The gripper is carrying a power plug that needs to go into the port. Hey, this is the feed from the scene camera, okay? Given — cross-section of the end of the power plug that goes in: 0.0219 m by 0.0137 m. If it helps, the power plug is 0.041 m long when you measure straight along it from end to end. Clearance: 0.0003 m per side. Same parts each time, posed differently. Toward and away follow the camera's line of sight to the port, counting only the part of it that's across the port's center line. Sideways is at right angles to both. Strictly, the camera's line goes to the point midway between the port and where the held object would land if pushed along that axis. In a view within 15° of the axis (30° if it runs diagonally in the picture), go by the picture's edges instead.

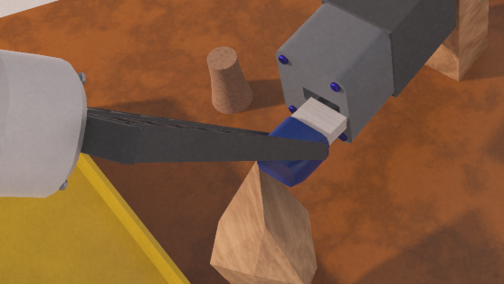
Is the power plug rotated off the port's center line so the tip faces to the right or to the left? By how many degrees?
3 degrees right

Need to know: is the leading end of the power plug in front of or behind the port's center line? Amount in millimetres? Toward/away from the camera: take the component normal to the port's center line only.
2 mm behind

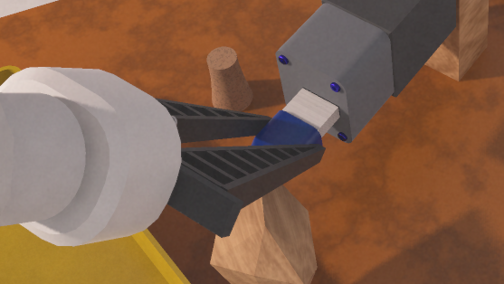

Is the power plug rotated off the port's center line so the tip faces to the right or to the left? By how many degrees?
0 degrees

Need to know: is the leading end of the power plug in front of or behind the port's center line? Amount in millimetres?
0 mm

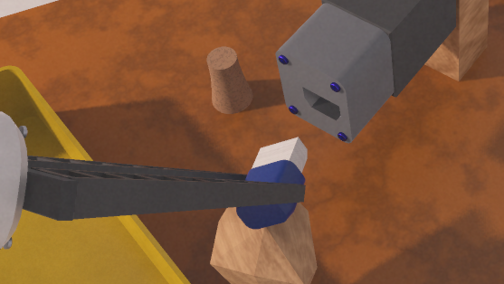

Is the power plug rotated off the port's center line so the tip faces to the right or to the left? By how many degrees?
14 degrees left

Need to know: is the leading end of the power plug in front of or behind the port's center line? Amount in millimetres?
4 mm behind

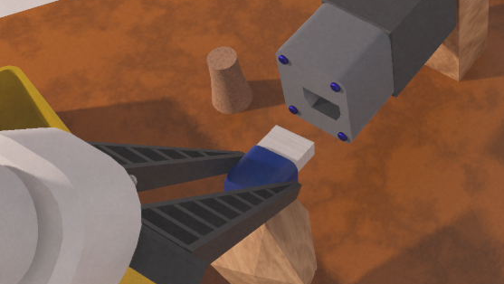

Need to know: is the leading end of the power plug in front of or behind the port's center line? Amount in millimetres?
4 mm behind

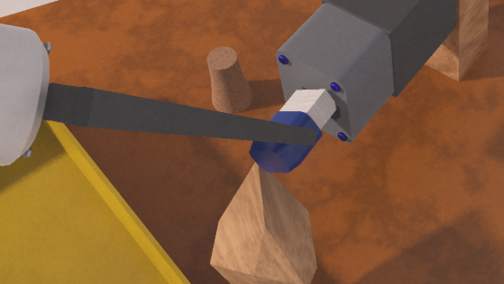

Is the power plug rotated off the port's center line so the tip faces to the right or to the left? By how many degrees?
3 degrees left

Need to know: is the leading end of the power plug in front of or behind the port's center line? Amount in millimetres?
6 mm in front
